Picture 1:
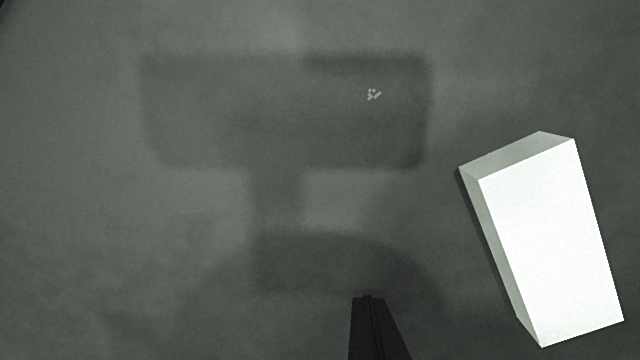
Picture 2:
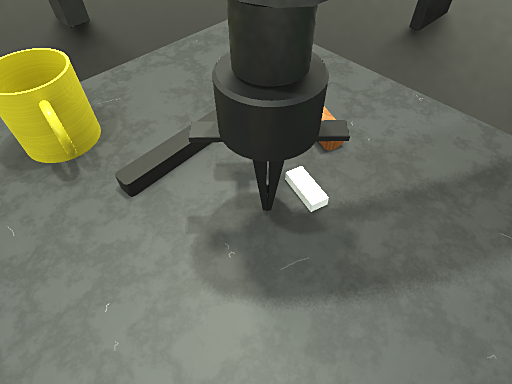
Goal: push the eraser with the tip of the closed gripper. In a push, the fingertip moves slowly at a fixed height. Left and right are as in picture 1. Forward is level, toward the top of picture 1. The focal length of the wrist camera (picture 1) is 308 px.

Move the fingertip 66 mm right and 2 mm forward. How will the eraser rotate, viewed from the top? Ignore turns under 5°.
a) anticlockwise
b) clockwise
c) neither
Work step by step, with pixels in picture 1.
The push goes from (366, 311) to (602, 311).
In picture 1, it goes mostly right.
The center of mass is at (540, 243).
The push's line passes below the center of mass.
Pushing right, below the center of mass, turns it counterclockwise.
Answer: a
